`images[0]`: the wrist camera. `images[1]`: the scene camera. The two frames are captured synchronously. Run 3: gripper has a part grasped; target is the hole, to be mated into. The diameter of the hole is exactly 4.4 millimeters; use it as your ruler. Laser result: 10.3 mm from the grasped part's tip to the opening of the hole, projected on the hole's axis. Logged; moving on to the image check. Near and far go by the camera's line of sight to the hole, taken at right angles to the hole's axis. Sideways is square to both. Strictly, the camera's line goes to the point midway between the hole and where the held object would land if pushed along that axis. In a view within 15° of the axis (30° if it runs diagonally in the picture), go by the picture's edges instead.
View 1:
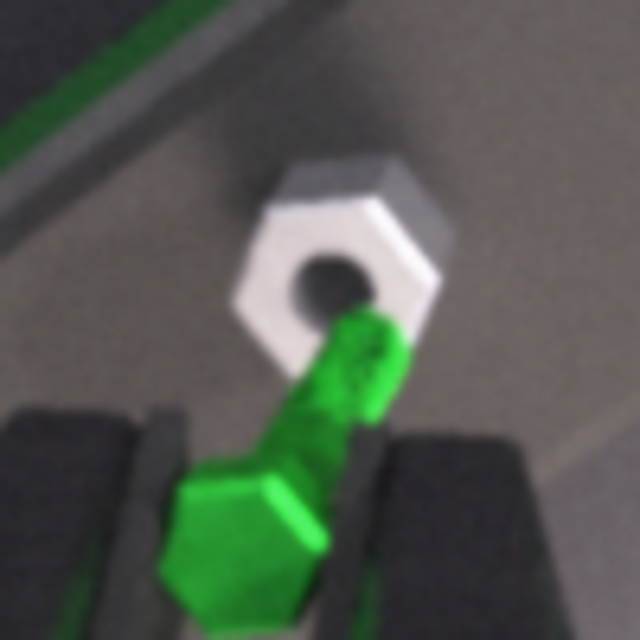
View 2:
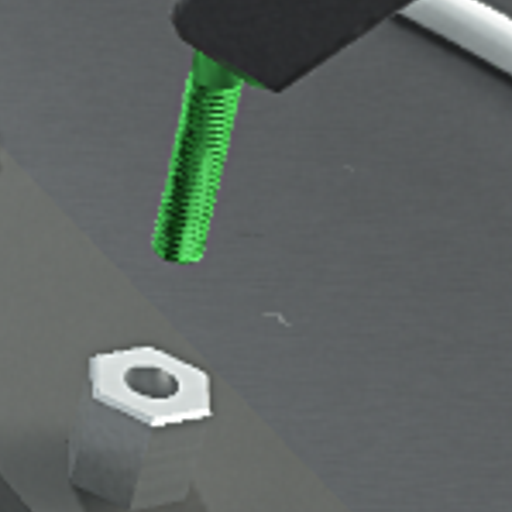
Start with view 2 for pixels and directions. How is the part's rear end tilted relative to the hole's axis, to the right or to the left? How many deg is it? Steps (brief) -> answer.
Tip at [177, 250]
10 mm back along its center line: [201, 141]
If it were straight, that would be at [207, 140]
The difference has a component of 5.7 px to the left
At about 13.47 px/mm, that's 5.7 / 13.47 = 0.4 mm
Its rear end leans asin(0.4 / 10) = 2° that way, so its tip points to the right
Answer: left, 2°

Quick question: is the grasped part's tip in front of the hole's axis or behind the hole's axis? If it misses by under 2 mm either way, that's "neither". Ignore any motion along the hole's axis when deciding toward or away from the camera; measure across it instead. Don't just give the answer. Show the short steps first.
View 2: tip at [177, 250], hole at [151, 381]
View 1: tip at [368, 348], hole at [332, 294]
Let g be the gap along the axis, d the offset away from view 2's camera, and s the offset to the right in view 2
s ≈ -0.8 mm
In view 2 it looks 10.3 mm out along the axis: 0.83 g + 0.56 d = 10.3
In view 1 it looks 2.6 mm across the axis (right is positive): 0.93 d + 0.37 s = 2.6
Solving: g = 10.3 mm, d = 3.1 mm
Answer: behind
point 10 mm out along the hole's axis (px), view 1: [301, 357]
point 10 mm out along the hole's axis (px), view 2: [180, 276]
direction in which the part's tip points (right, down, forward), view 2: [-0.05, 0.77, 0.63]
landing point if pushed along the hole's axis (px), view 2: [147, 358]
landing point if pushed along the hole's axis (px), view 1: [395, 284]
